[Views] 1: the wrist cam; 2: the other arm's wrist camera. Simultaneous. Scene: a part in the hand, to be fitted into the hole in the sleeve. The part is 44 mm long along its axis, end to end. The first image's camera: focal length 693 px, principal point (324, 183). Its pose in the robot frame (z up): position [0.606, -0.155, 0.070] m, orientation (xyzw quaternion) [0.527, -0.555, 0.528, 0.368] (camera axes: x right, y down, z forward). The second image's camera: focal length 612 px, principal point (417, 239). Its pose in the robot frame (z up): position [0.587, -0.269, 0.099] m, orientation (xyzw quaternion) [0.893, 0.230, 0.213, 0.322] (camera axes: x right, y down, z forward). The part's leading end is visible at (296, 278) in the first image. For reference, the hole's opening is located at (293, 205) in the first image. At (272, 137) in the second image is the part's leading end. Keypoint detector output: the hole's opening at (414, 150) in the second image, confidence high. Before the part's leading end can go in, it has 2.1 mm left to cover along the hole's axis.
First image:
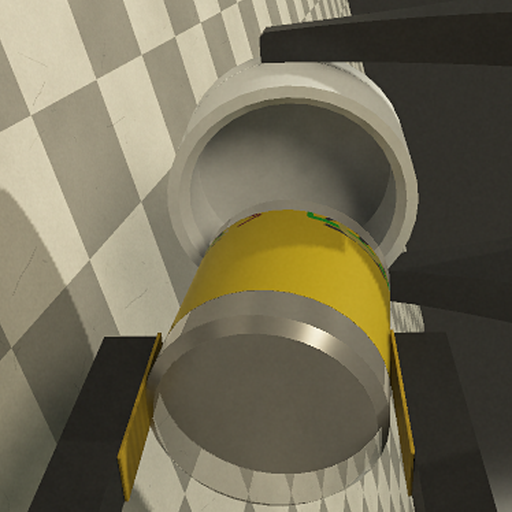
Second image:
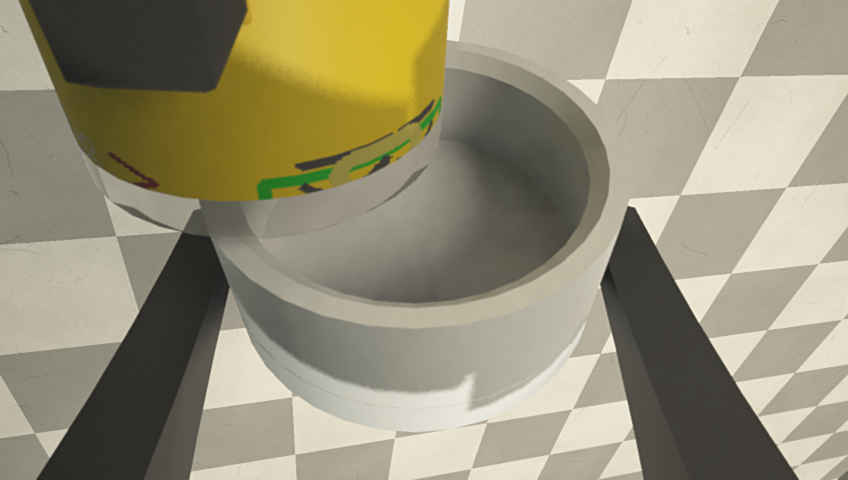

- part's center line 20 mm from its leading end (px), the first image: (284, 334)
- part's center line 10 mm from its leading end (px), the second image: (261, 62)
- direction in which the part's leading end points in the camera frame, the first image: [0.08, -0.43, 0.90]
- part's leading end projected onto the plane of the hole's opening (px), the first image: (296, 273)
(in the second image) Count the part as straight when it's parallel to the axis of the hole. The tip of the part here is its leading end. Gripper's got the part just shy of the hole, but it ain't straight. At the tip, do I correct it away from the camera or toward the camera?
Away
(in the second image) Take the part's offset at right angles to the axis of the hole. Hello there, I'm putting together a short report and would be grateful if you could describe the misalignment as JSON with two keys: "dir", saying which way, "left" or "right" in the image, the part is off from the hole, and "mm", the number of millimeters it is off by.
{"dir": "left", "mm": 17.3}
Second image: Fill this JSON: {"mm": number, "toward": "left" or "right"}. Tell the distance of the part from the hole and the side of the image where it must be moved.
{"mm": 17.3, "toward": "right"}
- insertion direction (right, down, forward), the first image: [-0.02, -0.46, 0.89]
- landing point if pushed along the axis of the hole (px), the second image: (275, 150)
